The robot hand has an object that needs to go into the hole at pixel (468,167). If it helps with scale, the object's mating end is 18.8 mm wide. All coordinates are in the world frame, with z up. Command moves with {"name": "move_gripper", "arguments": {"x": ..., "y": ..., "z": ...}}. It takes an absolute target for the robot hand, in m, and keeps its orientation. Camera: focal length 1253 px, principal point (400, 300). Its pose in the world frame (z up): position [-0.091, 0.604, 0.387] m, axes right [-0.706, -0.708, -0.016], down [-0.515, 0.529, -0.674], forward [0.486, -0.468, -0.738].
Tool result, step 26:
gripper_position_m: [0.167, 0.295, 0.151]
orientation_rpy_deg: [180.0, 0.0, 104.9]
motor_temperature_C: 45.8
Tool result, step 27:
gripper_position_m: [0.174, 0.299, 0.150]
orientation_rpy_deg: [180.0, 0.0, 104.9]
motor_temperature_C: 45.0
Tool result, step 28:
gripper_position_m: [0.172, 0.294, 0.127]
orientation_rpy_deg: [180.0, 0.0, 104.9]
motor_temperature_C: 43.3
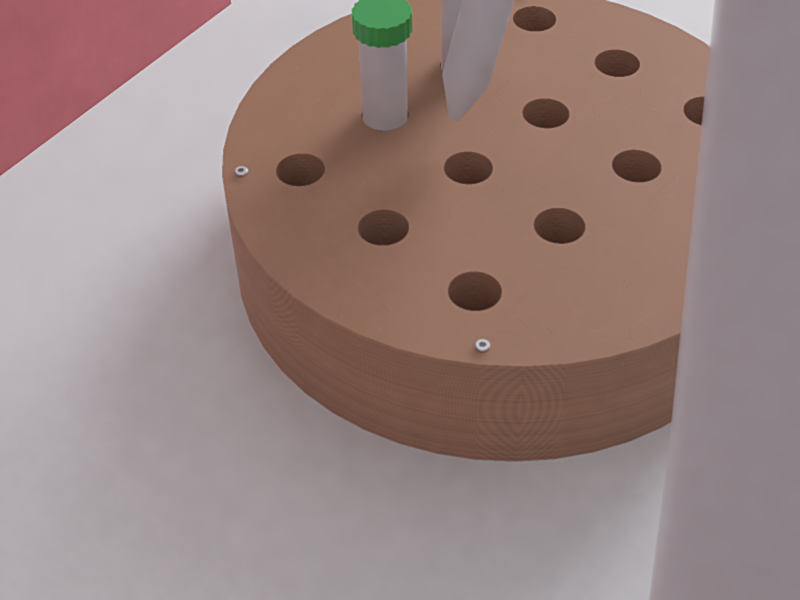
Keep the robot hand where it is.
{"name": "move_gripper", "arguments": {"x": 0.172, "y": 0.294, "z": 0.127}}

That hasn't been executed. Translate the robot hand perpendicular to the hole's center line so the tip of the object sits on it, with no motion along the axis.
{"name": "move_gripper", "arguments": {"x": 0.157, "y": 0.302, "z": 0.127}}
